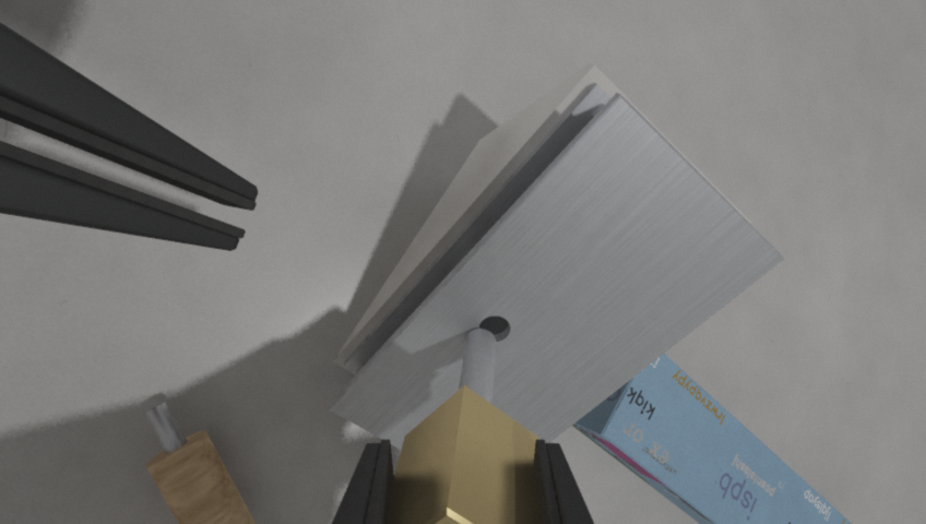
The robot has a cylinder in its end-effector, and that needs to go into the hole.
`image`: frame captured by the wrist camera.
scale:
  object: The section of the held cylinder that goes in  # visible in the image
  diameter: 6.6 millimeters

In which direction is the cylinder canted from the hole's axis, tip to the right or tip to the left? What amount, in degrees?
right, 6°
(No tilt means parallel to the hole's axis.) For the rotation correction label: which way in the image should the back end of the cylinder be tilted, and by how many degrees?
Right, 6°
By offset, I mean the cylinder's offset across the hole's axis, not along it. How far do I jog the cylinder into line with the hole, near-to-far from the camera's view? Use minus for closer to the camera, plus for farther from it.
-2.2 mm
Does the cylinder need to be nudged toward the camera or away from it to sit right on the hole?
Toward it
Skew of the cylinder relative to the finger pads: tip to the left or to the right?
right
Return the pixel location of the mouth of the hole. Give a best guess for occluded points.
(494, 329)
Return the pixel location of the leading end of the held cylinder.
(481, 339)
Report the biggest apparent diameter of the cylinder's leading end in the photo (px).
24 px
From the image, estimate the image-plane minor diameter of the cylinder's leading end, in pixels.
19 px
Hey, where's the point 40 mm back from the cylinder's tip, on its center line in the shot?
(463, 501)
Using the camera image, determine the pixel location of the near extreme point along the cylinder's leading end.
(480, 329)
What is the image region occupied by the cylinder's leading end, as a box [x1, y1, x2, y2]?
[469, 329, 492, 348]
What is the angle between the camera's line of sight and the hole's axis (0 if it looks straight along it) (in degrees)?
36°
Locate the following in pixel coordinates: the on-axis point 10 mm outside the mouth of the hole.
(497, 357)
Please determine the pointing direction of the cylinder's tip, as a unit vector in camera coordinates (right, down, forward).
[0.10, -0.46, 0.88]
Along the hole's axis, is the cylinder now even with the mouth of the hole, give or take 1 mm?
yes
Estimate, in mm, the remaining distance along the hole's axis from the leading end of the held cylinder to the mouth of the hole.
0.4 mm
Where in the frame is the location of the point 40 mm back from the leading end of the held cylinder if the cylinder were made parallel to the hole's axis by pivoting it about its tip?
(490, 501)
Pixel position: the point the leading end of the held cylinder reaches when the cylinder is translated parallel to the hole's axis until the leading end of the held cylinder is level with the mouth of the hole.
(480, 338)
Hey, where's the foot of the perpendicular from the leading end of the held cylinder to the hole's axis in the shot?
(494, 330)
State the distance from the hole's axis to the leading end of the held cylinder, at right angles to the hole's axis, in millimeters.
3.9 mm
